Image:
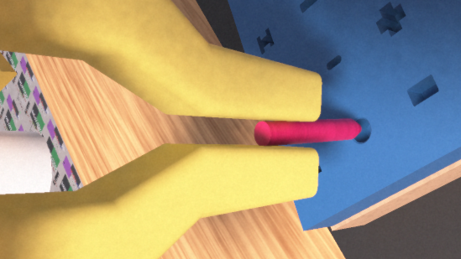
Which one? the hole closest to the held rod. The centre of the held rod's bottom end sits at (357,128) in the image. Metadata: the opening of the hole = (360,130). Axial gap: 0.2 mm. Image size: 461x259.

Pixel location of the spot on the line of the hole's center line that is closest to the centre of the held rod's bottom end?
(359,130)
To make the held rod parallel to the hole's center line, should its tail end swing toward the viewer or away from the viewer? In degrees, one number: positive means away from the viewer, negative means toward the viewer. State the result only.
-1
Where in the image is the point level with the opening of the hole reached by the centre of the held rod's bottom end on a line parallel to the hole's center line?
(358,128)
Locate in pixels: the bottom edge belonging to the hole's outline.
(359,142)
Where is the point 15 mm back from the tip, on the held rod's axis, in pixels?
(313,131)
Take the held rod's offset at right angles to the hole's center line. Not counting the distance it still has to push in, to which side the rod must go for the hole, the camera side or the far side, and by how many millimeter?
To the camera side, 1 mm.
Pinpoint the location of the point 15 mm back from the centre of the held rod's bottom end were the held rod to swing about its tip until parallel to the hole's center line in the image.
(314,126)
